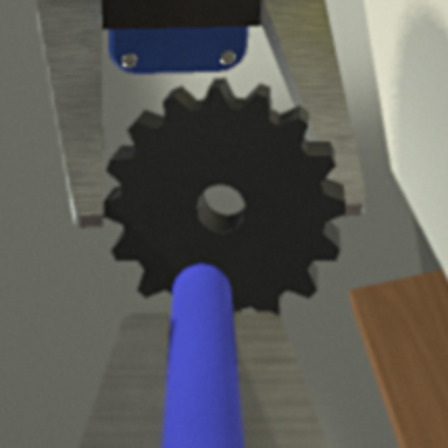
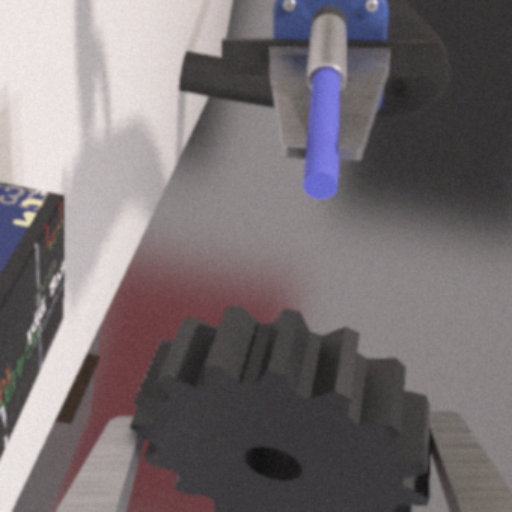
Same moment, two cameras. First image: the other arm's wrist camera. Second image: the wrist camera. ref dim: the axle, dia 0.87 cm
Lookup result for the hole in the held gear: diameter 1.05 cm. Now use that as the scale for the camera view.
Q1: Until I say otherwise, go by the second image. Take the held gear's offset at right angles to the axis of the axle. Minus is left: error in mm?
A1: -4.0 mm
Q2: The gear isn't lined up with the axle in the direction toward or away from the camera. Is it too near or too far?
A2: Too far
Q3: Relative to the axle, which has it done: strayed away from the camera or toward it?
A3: away
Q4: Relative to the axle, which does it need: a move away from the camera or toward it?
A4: toward
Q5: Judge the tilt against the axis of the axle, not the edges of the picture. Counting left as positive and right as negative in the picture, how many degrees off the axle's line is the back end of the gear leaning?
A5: 7°
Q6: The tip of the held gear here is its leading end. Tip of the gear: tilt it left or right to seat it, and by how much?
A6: Left by 7°
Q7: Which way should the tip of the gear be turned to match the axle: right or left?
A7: Left
